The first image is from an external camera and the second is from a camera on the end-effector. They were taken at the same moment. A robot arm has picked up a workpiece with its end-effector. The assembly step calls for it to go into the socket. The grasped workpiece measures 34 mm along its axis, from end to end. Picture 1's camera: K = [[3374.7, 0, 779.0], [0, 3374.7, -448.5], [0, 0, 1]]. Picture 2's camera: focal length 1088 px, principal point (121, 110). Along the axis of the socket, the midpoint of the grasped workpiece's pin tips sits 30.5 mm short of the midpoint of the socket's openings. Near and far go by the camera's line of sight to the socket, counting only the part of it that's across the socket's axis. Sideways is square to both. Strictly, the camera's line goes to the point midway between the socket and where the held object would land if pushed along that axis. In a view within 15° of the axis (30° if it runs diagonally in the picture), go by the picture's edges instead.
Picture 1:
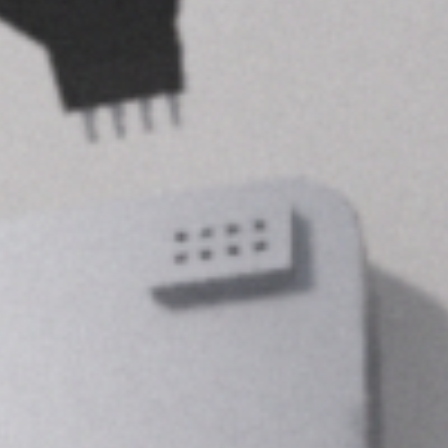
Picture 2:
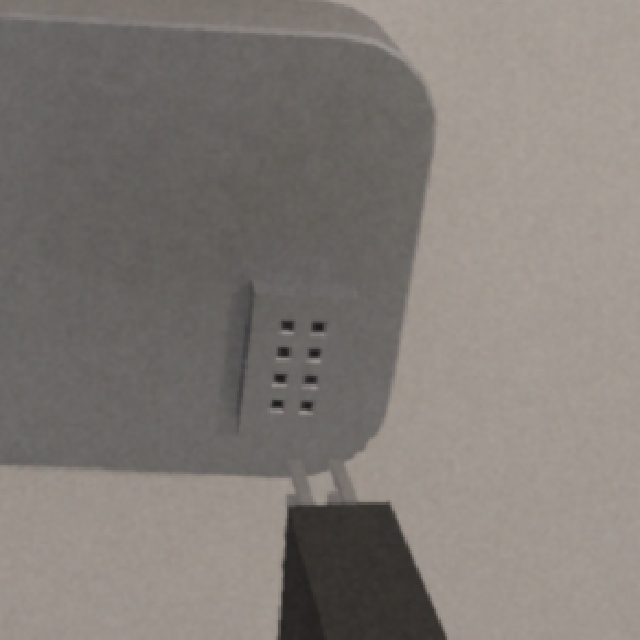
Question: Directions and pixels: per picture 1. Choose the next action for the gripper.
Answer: Tilt the workpiece's back end 3 degrees closer to the camera, pivoting on its tip. Twist it 3 degrees clockwise, as seen from its back end. Move the workpiece 6 mm right and 3 mm farther from the camera. Then slide it straight in.
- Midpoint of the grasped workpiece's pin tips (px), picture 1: (135, 122)
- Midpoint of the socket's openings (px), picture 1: (220, 241)
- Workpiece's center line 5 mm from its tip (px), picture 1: (127, 94)
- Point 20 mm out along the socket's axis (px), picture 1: (192, 143)
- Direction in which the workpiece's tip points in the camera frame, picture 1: [0.07, 0.79, 0.61]
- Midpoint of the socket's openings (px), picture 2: (297, 367)
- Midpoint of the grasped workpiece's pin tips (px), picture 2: (310, 514)
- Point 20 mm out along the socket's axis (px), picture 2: (330, 484)
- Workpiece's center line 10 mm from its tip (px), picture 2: (339, 604)
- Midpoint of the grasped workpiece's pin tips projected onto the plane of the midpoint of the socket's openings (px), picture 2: (265, 326)
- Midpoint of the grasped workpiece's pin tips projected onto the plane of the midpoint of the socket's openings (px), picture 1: (180, 273)
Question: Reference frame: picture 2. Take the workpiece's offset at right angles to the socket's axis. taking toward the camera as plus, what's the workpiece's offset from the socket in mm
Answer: +6 mm
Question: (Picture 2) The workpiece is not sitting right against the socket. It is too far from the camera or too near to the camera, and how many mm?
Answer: Too near to the camera, by 6 mm.
